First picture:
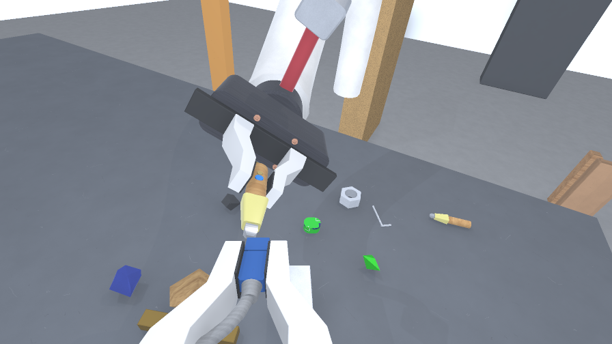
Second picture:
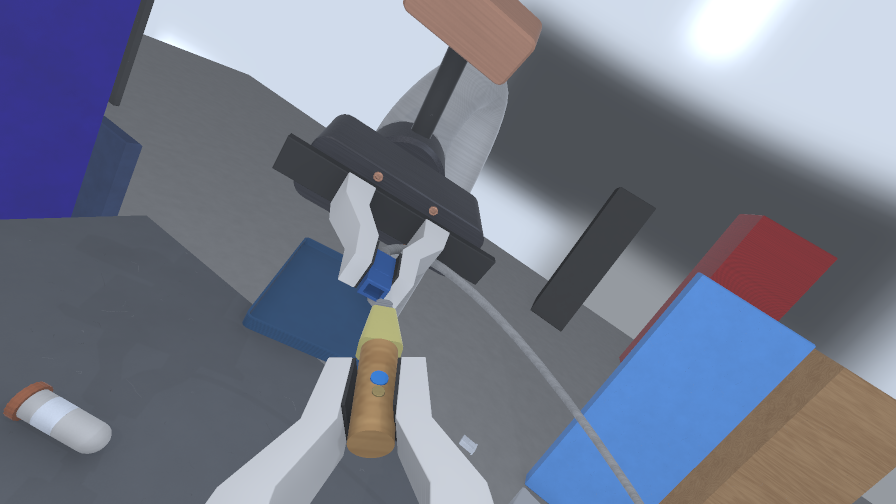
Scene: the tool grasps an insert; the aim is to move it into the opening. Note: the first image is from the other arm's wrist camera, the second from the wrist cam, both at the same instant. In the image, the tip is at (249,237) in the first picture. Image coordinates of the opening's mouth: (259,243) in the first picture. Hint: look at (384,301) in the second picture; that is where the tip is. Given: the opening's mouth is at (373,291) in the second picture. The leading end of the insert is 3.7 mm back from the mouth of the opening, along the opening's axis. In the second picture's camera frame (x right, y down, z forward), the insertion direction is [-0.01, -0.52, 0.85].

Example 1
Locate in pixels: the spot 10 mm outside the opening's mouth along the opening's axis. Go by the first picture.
(261,229)

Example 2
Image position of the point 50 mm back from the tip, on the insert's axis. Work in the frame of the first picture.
(257,179)

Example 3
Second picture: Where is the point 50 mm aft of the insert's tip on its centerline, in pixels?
(374,407)

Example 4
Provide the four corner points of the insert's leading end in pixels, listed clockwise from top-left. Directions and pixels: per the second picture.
(380,298), (389,300), (388,305), (378,303)

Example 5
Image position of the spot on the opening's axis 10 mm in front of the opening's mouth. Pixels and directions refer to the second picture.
(369,307)

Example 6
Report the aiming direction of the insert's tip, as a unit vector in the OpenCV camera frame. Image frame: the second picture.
[-0.08, -0.49, 0.87]

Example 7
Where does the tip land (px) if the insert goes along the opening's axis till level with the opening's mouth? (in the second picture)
(385,296)

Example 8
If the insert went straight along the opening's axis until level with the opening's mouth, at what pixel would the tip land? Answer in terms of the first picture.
(248,242)

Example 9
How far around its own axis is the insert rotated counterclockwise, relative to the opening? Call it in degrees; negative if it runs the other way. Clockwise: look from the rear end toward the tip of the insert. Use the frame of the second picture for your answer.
+19

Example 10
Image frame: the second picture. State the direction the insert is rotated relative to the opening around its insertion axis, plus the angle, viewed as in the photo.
counterclockwise, 19°

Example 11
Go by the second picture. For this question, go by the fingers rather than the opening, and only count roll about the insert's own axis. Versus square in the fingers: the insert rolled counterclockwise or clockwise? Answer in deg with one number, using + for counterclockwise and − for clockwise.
-15

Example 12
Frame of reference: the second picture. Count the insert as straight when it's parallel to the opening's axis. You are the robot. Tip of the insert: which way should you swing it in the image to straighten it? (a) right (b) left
a

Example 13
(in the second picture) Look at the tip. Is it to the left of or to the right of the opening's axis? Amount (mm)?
Right, 4.8 mm

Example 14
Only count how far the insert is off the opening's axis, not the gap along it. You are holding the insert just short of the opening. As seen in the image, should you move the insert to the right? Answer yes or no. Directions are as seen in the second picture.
No

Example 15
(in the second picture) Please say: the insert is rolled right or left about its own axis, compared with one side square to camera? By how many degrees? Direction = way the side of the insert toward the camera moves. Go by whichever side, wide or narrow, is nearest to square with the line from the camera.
Right, 7°

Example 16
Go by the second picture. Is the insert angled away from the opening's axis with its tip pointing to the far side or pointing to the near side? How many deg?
Far side, 3°

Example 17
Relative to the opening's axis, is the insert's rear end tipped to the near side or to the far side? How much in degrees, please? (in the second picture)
Near side, 3°

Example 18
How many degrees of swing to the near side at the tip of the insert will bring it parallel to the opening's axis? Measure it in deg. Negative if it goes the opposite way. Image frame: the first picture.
+3
